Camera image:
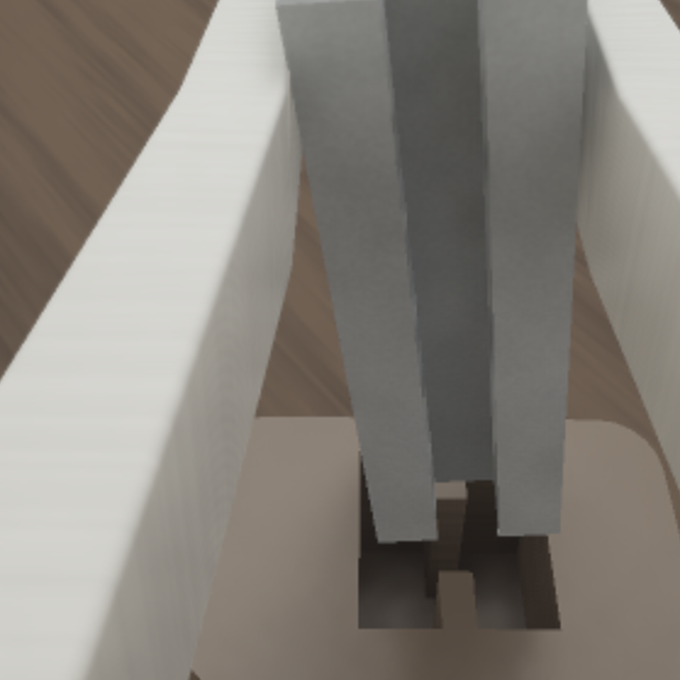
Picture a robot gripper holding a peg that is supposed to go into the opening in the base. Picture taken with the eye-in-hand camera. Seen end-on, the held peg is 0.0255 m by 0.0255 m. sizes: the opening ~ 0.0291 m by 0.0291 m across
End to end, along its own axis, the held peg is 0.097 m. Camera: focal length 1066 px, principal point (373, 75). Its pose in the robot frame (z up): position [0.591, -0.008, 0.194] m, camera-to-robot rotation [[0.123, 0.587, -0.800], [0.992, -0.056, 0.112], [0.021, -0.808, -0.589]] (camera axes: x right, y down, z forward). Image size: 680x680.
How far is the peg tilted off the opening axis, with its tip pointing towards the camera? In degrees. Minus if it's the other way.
-6
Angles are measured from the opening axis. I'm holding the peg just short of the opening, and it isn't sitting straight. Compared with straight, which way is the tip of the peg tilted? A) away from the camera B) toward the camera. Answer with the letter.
A
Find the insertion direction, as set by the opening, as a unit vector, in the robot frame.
[0.00, 0.00, -1.00]
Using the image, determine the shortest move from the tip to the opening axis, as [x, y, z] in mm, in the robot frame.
[4.2, -1.3, 0.0]
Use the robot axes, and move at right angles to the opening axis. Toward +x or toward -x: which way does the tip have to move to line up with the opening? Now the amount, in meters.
0.0042 m +x
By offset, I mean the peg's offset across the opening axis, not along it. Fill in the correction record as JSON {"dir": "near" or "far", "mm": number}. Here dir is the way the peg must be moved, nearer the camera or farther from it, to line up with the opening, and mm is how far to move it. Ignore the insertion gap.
{"dir": "near", "mm": 4.4}
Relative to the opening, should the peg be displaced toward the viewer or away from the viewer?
Toward the viewer
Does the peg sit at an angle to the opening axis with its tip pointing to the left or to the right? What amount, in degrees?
5 degrees right
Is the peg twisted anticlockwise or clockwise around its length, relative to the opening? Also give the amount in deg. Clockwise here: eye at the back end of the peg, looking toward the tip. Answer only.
0 degrees
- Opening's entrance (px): (453, 533)
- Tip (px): (462, 456)
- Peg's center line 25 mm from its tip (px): (455, 361)
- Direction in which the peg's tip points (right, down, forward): [0.09, 0.75, 0.66]
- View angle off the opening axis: 31 degrees
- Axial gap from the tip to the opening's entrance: 0.0135 m
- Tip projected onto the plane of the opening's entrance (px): (456, 508)
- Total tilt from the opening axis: 8 degrees
